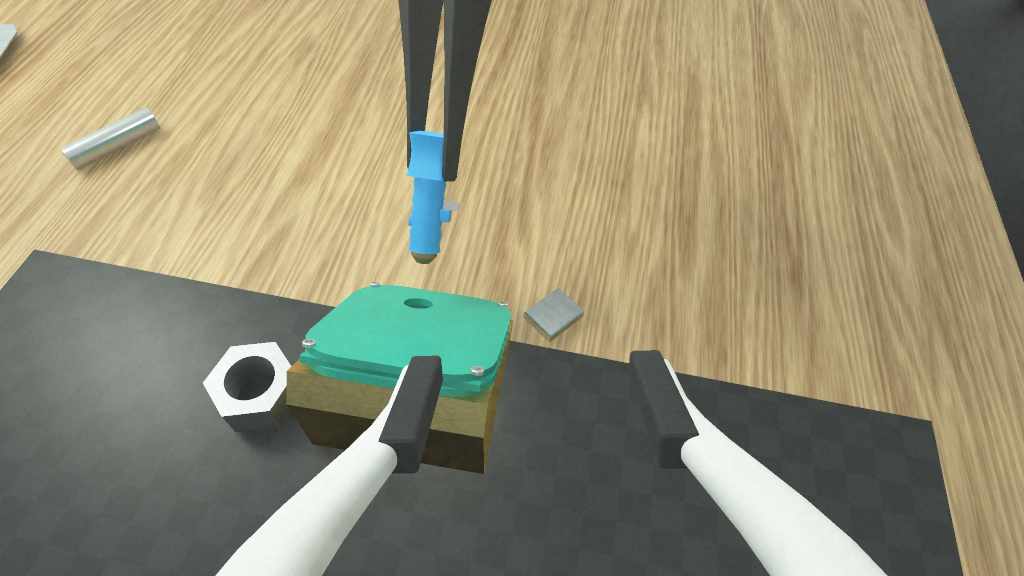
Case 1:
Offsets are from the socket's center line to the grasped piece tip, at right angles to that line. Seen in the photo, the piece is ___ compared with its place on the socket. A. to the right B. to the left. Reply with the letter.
A
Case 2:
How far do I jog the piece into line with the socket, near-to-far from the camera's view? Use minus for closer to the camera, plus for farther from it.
-4.4 mm
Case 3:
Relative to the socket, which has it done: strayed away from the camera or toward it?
away
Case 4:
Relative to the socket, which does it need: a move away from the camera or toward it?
toward
